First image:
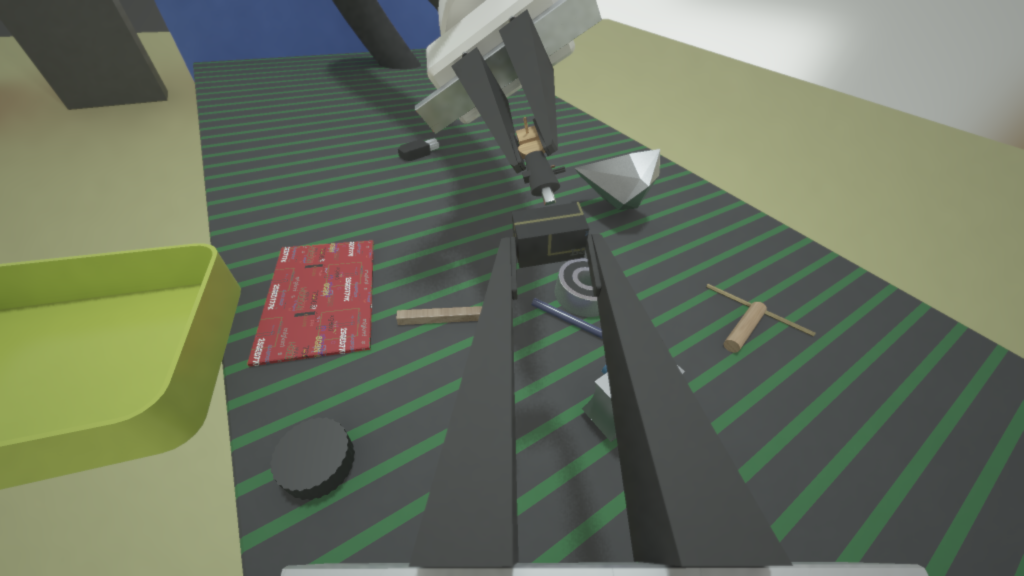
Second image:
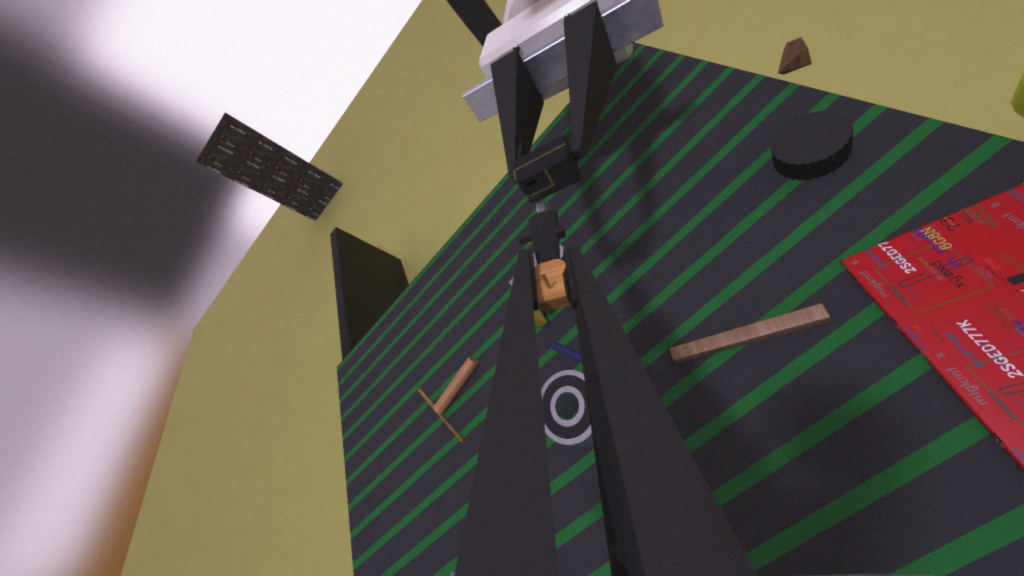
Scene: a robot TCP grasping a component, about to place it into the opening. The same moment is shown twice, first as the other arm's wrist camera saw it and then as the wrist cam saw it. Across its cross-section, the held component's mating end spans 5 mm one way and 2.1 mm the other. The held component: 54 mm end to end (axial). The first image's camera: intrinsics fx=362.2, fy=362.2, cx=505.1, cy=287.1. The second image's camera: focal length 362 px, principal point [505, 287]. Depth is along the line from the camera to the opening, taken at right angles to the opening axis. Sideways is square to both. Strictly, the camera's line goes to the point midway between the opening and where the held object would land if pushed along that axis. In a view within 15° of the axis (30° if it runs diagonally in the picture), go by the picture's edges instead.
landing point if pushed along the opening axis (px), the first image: [556, 220]

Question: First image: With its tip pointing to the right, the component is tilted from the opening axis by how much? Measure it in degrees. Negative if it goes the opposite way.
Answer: 0.0
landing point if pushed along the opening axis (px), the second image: [539, 188]
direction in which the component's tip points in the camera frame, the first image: [0.15, 0.79, -0.59]
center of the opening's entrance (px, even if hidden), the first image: [560, 211]
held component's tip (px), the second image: [541, 204]
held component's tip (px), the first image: [550, 202]
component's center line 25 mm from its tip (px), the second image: [546, 244]
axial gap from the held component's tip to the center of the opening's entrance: 11.0 mm
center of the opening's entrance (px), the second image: [531, 183]

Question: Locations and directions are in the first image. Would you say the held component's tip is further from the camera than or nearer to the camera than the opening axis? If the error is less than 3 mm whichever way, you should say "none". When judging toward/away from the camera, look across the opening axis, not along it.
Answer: further

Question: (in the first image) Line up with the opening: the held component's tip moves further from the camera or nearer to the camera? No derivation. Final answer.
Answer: nearer
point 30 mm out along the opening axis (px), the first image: [544, 166]
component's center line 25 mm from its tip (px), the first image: [538, 167]

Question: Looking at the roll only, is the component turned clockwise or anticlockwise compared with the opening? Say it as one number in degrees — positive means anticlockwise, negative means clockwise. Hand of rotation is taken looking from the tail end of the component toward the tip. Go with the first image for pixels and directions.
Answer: -8.5
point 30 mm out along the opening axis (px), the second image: [536, 229]

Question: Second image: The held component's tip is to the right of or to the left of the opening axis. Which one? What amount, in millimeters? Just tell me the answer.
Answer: 3.1 mm right

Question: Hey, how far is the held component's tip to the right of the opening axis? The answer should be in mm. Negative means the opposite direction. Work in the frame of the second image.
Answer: +3.1
